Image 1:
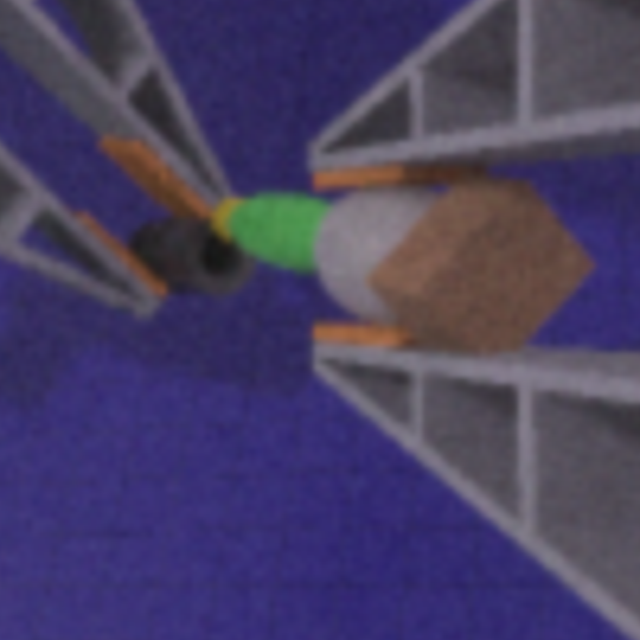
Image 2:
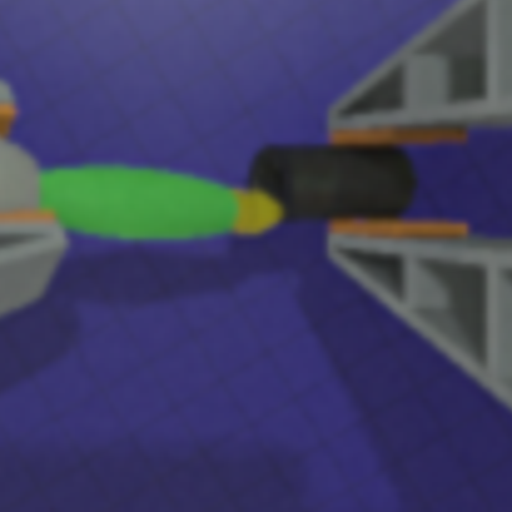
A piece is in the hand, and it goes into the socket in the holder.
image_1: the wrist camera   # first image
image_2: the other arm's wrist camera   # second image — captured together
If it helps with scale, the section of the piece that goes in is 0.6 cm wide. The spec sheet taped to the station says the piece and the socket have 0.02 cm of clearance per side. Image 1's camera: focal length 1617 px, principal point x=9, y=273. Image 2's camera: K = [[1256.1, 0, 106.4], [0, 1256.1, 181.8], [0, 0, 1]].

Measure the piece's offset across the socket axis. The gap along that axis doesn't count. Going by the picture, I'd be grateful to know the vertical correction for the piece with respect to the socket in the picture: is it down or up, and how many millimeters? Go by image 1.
Down, 5 mm

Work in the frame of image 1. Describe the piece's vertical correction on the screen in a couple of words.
Move it down

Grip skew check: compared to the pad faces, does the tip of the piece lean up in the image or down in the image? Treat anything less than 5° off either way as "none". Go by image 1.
up

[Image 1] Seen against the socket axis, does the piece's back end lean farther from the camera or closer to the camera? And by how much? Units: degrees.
0°

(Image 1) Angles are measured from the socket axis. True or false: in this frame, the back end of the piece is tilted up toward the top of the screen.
False

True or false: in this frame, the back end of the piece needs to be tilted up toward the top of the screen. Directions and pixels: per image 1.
True
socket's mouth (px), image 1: x=220, y=255
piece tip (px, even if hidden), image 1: x=224, y=216
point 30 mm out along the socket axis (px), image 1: x=318, y=254
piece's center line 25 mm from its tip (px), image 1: x=304, y=234
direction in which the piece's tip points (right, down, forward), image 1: [-0.27, -0.12, 0.95]
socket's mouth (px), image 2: x=270, y=184
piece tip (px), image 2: x=274, y=213
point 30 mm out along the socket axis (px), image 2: x=88, y=188
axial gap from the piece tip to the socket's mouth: 2 mm
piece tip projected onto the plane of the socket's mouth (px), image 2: x=285, y=213
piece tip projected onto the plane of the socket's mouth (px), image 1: x=219, y=217
